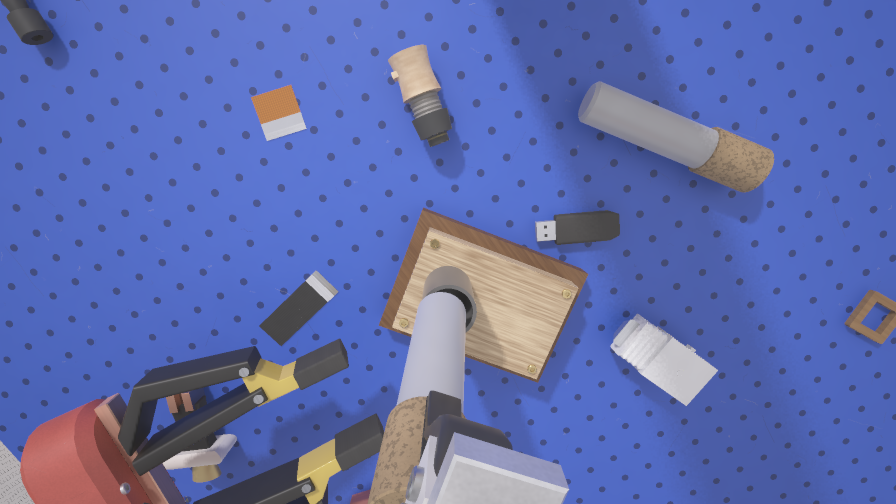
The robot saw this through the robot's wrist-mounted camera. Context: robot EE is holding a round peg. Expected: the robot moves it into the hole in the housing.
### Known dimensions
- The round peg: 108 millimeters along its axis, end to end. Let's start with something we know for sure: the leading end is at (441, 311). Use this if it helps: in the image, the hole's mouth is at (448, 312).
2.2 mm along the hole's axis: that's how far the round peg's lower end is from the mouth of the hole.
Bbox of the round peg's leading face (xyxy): [421, 293, 461, 328]
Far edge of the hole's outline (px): (448, 334)
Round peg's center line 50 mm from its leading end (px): (433, 379)
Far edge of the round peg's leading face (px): (442, 328)
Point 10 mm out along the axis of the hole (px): (448, 319)
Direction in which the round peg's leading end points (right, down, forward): [0.05, -0.40, 0.92]
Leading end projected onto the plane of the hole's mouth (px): (441, 309)
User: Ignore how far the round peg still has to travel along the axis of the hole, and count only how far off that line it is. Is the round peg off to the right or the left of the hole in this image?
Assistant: The left
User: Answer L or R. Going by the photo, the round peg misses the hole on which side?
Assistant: L
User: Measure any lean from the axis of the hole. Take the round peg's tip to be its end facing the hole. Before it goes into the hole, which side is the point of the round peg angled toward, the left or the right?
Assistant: It's angled toward the right.
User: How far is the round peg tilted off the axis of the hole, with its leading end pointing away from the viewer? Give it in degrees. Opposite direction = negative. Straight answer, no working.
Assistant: -12
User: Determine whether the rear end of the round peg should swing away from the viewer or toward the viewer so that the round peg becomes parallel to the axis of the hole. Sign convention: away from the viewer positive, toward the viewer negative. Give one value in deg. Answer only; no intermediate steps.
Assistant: -12
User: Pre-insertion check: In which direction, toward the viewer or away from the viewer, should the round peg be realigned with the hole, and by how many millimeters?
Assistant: Away from the viewer, 1.1 mm
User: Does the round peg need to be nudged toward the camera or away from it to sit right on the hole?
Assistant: Away from it
